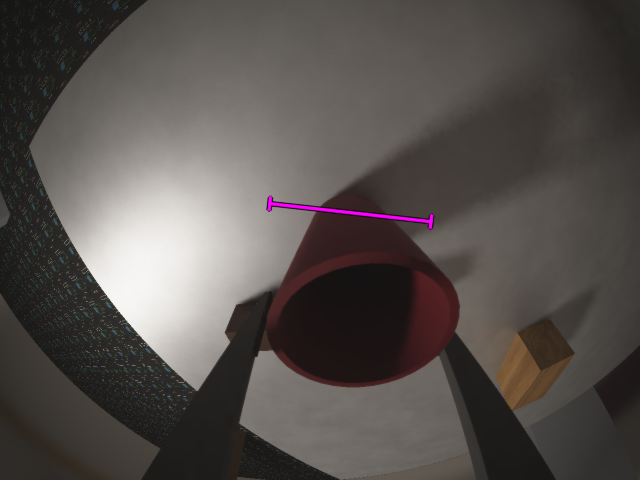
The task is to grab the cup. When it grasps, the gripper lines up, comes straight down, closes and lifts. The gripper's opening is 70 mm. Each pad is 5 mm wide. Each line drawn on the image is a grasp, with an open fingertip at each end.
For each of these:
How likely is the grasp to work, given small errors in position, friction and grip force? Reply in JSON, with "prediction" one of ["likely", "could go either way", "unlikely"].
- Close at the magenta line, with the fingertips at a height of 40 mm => {"prediction": "unlikely"}
